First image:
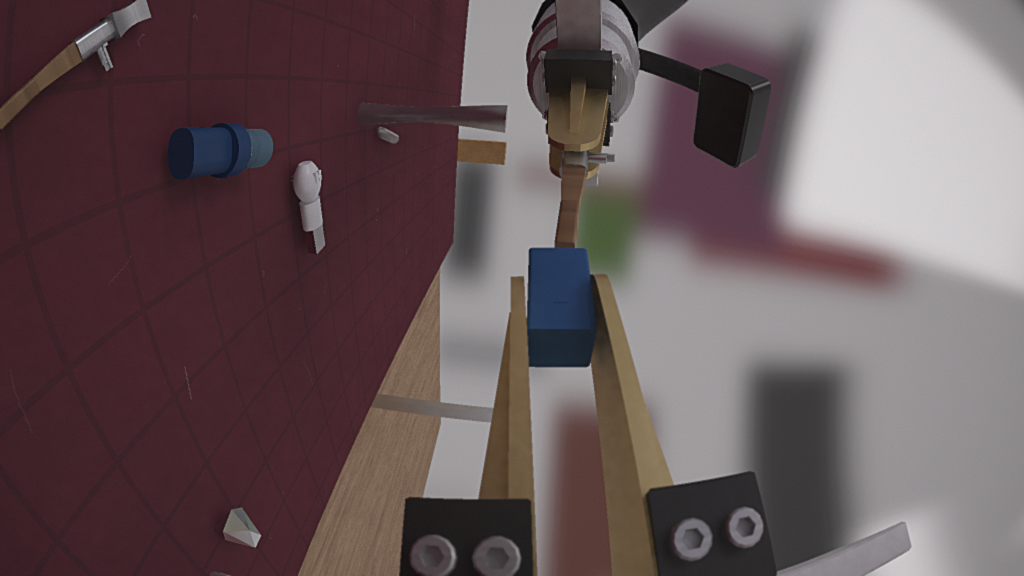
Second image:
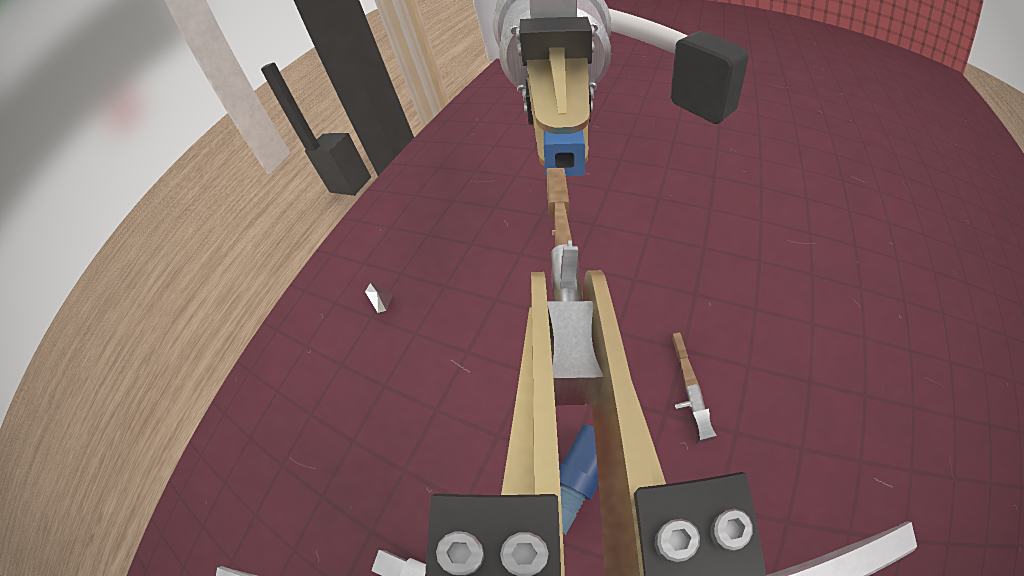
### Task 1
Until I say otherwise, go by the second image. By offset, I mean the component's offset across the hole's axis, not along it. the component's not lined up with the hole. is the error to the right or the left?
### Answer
to the left
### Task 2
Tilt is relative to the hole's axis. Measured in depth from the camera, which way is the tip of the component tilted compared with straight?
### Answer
Away from the camera
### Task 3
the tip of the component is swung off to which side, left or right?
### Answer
left
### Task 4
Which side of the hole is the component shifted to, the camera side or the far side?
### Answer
The camera side, 2.7 mm.
